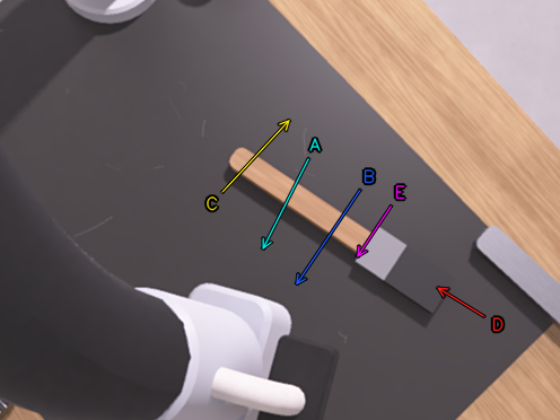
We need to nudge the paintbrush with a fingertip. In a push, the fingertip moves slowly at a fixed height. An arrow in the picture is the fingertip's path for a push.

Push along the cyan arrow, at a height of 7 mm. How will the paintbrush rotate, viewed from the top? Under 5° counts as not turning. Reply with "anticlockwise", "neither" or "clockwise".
anticlockwise
